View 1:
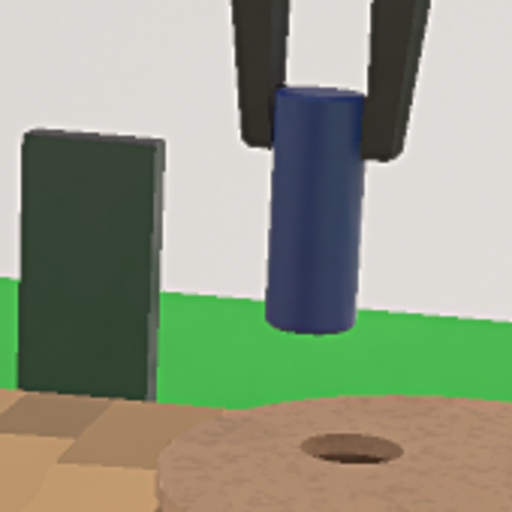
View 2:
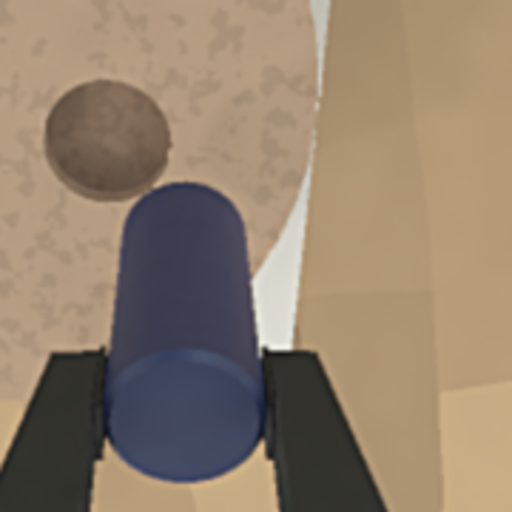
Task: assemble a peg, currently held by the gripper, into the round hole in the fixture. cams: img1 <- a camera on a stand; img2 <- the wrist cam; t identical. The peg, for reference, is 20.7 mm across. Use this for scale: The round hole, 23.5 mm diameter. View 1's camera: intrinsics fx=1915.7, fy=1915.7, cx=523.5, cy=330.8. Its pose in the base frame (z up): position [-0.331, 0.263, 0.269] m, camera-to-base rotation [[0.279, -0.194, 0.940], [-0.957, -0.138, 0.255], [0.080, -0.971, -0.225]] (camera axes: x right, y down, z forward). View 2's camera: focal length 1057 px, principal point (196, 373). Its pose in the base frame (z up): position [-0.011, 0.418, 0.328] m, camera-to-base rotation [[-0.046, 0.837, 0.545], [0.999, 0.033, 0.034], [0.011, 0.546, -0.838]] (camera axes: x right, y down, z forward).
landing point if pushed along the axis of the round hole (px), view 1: (303, 432)
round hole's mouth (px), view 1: (351, 448)
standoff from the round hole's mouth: 25.4 mm
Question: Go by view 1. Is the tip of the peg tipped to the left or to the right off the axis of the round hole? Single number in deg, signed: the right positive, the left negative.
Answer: 0
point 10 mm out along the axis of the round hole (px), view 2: (104, 164)
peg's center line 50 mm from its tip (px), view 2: (184, 408)
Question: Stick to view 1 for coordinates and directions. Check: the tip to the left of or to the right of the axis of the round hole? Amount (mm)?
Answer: left, 11.1 mm
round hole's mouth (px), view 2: (107, 143)
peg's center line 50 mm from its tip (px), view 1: (322, 106)
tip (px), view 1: (309, 325)
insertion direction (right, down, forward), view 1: [-0.08, 0.97, 0.22]
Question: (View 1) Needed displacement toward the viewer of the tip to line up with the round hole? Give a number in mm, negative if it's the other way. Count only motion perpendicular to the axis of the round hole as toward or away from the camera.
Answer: 10.8
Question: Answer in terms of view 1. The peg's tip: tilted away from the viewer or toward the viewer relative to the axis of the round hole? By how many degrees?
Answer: 0°
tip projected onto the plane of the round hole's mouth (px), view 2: (183, 177)
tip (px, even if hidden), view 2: (184, 236)
